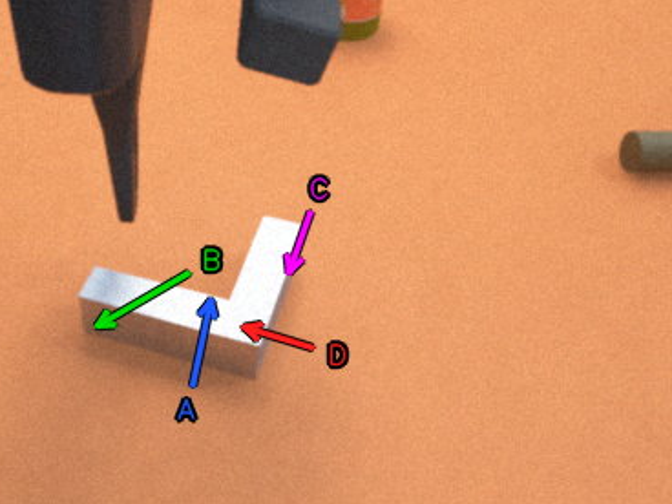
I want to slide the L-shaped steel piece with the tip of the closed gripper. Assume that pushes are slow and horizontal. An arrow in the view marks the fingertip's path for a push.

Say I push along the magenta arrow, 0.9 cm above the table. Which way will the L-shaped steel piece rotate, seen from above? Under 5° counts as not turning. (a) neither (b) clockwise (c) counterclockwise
b

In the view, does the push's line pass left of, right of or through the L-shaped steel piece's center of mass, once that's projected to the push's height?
Right of it

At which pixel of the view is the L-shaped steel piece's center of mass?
[212, 305]

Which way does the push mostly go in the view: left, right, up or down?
down

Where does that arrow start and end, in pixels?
From [310, 212] to [289, 271]
